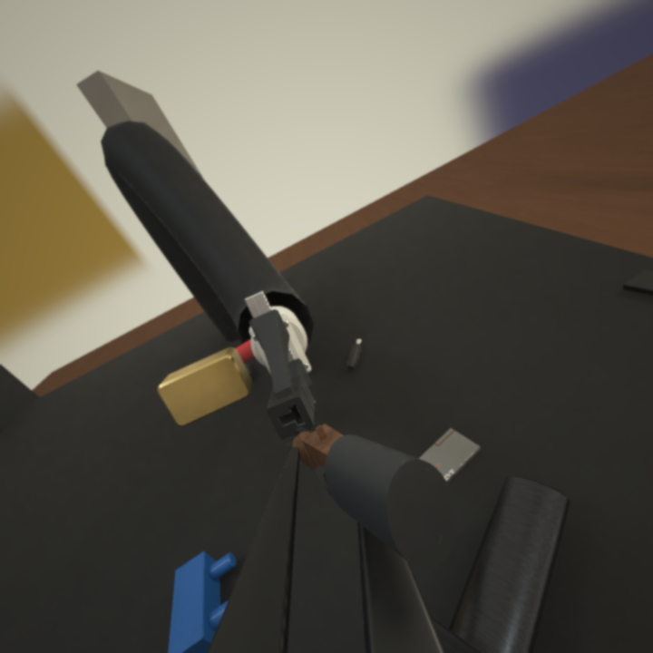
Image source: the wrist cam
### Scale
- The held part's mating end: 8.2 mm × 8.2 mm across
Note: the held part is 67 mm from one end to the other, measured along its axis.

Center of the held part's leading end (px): [296, 441]
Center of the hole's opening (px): [290, 418]
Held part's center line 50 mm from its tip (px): [374, 486]
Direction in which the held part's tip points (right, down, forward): [-0.45, 0.09, 0.89]
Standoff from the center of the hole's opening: 12 mm
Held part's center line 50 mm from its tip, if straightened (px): [282, 565]
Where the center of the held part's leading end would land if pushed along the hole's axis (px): [298, 425]
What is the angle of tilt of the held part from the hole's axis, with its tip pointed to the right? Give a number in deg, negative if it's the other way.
-23
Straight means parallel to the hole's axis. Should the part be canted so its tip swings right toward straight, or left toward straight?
Right
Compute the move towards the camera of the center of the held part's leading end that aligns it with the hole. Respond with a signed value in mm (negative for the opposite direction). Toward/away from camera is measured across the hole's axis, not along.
3
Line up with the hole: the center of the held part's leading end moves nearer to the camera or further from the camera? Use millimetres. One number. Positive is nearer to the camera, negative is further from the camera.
3
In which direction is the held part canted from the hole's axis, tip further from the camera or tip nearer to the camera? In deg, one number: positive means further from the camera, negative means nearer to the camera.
22
